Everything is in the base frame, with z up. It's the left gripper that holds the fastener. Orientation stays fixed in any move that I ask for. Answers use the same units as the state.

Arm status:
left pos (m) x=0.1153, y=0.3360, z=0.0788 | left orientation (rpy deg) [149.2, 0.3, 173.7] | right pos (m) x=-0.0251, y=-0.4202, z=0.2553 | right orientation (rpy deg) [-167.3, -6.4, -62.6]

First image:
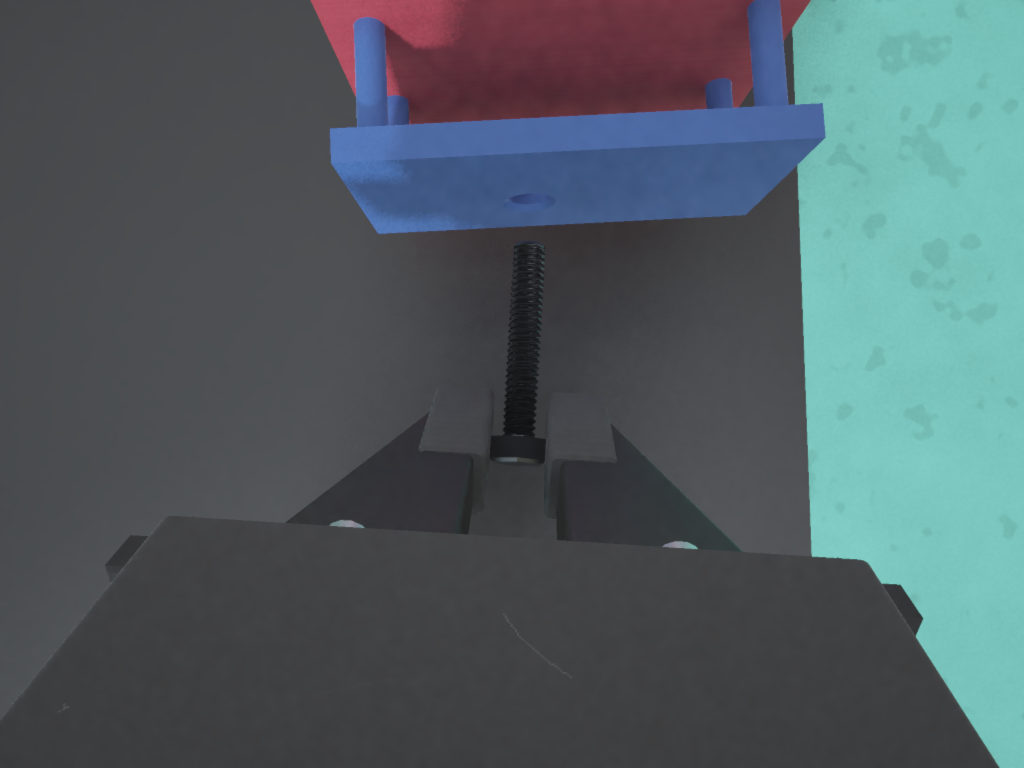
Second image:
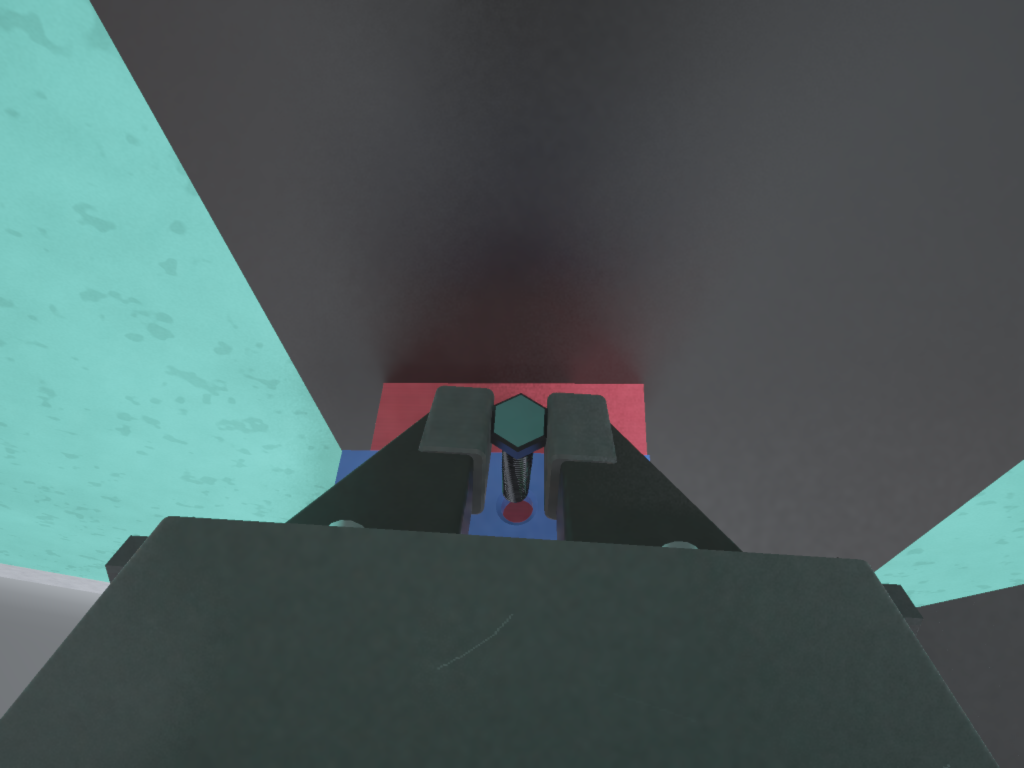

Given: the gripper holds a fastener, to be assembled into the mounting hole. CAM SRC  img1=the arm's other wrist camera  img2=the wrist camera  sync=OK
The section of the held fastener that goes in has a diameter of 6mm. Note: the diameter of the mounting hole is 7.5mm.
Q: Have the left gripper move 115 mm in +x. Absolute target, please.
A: x=0.2303, y=0.3360, z=0.0788
